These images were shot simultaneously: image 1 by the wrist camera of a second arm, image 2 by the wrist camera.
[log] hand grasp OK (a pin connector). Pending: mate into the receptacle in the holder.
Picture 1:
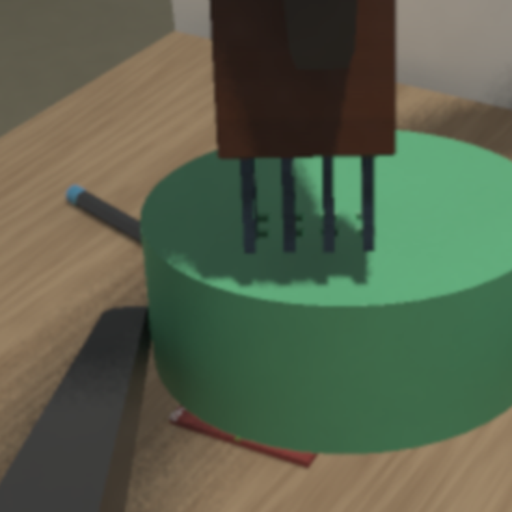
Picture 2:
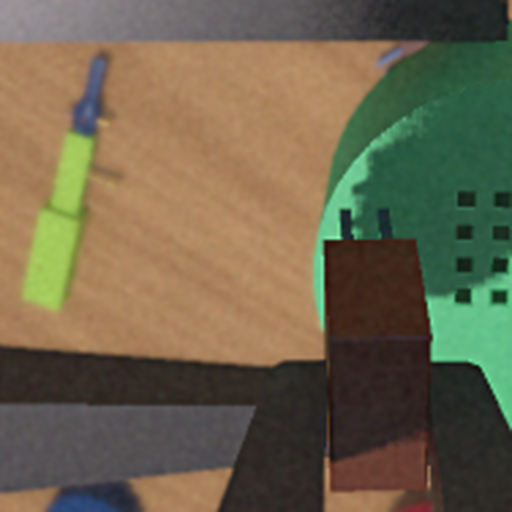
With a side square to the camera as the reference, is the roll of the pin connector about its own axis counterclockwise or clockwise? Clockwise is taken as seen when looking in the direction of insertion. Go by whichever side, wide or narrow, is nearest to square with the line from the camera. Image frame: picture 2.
clockwise
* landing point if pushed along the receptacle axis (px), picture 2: [366, 245]
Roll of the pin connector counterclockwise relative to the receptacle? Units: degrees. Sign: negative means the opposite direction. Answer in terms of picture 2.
-1.2
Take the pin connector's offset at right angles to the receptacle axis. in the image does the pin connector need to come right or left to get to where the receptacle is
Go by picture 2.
right
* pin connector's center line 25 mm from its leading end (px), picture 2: [379, 414]
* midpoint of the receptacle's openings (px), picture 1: [312, 224]
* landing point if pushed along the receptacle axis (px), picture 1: [310, 278]
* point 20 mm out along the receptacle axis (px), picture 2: [485, 362]
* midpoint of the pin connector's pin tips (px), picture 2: [363, 263]
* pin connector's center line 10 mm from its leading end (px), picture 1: [307, 135]
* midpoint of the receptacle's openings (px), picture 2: [482, 250]
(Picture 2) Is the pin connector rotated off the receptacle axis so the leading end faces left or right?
left
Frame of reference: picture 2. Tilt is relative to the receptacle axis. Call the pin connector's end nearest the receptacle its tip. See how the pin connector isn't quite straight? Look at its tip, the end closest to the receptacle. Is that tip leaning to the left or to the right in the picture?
Left
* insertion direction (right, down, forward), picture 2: [0.04, -0.50, 0.86]
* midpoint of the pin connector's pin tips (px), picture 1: [309, 243]
